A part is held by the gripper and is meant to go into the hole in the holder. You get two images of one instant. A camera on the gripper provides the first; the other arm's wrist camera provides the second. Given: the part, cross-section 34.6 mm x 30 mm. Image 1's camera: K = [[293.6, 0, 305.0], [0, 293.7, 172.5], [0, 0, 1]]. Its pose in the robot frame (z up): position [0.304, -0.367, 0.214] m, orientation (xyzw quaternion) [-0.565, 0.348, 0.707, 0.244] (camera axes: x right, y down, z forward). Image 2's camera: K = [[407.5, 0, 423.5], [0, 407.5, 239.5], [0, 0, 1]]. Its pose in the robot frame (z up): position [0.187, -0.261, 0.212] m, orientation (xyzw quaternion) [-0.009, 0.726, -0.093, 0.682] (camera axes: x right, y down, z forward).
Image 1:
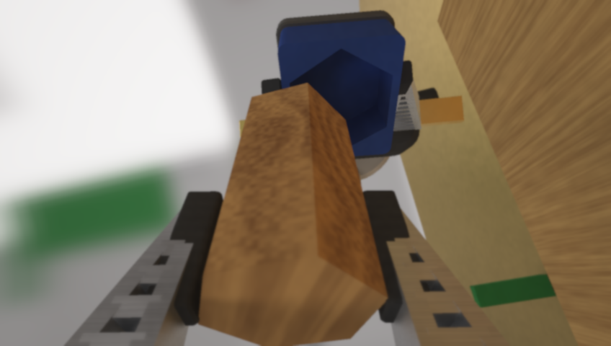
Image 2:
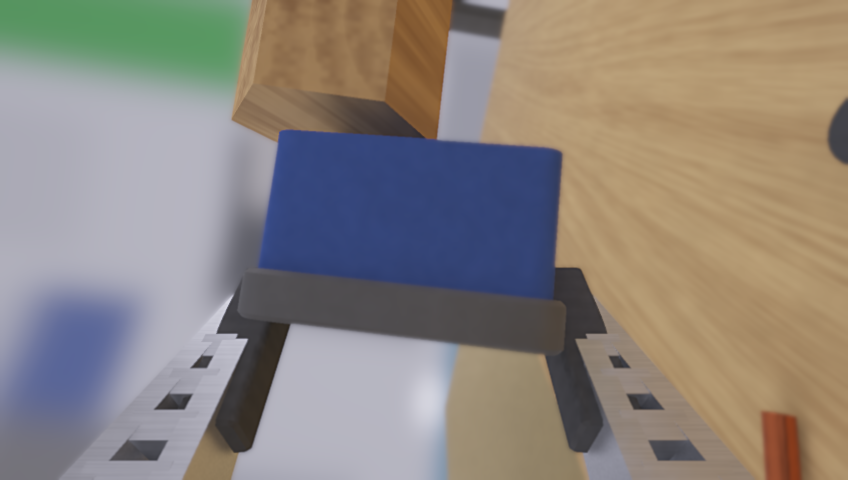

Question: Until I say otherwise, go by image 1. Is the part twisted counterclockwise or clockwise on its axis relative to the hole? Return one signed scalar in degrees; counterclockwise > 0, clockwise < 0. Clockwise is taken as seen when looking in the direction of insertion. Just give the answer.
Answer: -20
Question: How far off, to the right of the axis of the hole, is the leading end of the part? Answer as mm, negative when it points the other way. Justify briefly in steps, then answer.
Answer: Tip at [293, 131], hole at [340, 106]
Gap along the axis ≈ 5.9 mm
Pushed straight in, it lands at [293, 122]
Its miss has a component of 48.7 px left
Scale that way ≈ 2.98 px/mm
Offset = 48.7 / 2.98 = 16.3 mm
=> -16.3
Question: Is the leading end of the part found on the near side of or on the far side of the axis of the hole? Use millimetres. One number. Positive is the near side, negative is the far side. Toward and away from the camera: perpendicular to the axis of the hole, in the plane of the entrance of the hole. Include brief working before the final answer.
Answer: Image 1: tip at [293, 131], hole at [340, 106]
Image 2: tip at [335, 134], hole at [428, 183]
Let g be the gap along the axis, d the offset away from image 1's camera, and s the offset to the right in image 1
s ≈ -16.3 mm
In image 1 it looks 4.0 mm out along the axis: 0.48 g + 0.87 d + 0.15 s = 4.0
In image 2 it looks 6.5 mm out along the axis: 0.97 g + 0.26 d + 0.02 s = 6.5
Solving: g = 5.9 mm, d = 4.1 mm
=> -4.1
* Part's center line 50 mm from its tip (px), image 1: [289, 269]
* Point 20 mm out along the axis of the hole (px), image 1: [348, 140]
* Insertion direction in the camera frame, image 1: [-0.02, -0.65, 0.76]
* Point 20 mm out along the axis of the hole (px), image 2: [440, 75]
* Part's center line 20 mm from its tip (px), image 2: [350, 24]
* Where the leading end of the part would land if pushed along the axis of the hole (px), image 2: [330, 168]
